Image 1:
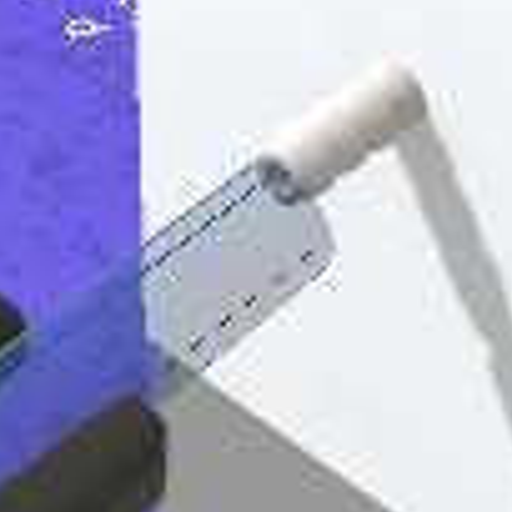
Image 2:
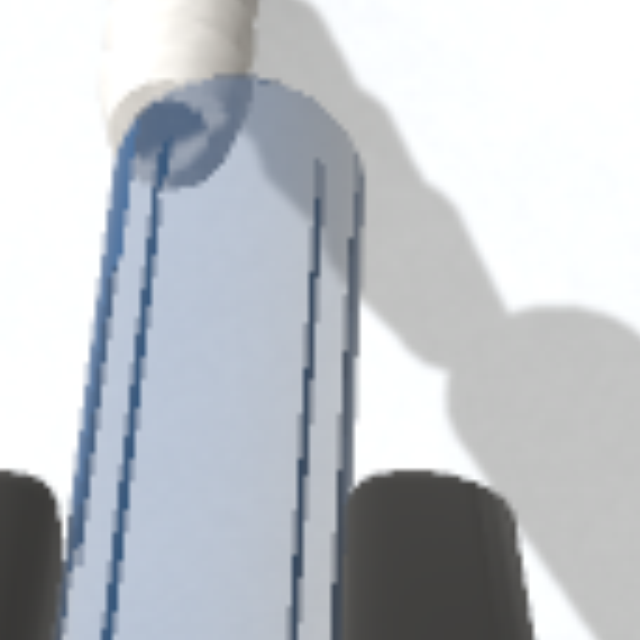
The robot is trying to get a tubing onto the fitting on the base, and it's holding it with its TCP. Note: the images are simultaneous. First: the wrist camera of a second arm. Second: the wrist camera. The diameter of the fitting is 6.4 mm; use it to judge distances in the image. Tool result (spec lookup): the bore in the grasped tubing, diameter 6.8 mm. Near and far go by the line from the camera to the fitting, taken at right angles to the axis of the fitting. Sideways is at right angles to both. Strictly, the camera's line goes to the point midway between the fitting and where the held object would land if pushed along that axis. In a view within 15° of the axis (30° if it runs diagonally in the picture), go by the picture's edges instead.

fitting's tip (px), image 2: [169, 135]

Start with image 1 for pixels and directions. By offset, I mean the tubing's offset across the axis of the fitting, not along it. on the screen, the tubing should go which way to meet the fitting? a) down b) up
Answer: b

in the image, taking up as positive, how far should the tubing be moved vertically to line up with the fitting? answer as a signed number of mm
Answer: +2.8 mm
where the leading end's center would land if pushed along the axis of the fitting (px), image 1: [304, 203]
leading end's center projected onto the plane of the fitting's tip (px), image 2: [241, 154]
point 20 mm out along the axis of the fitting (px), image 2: [140, 409]

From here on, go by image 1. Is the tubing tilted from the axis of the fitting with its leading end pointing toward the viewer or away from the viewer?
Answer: toward

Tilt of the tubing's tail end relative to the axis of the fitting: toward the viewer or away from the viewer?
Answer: away
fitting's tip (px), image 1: [278, 178]
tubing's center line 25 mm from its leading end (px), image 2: [206, 568]
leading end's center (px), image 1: [287, 215]

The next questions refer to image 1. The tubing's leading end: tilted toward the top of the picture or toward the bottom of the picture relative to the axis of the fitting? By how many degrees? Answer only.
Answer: up, 1°

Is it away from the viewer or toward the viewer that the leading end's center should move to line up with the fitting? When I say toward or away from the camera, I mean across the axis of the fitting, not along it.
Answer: away

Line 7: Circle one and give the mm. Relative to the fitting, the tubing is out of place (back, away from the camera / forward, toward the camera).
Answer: Forward, toward the camera, 1.1 mm
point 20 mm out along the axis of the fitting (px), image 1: [106, 302]
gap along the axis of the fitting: 2.1 mm
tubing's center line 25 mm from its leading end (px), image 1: [63, 392]
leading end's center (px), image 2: [239, 181]
